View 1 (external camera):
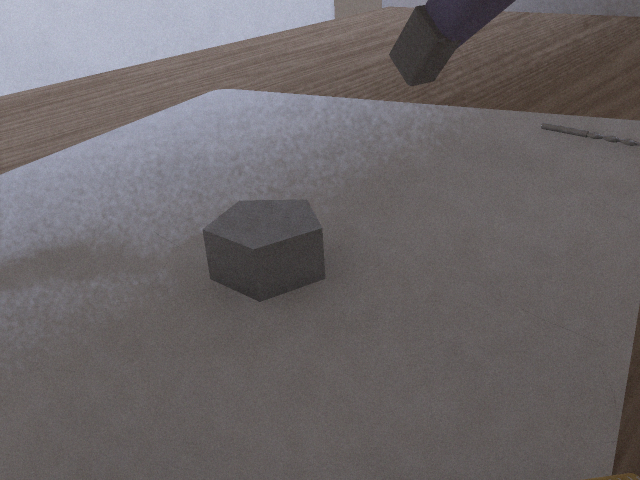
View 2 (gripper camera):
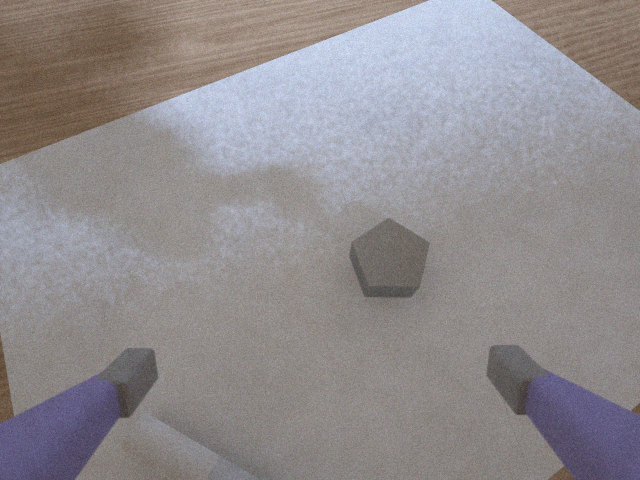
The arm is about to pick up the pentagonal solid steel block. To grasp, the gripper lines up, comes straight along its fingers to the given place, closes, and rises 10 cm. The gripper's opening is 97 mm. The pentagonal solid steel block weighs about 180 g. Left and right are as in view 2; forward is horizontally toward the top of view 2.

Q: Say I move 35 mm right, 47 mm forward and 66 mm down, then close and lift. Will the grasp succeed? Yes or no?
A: Yes

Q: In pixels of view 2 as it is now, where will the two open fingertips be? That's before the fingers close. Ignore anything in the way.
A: (296, 282) and (480, 281)
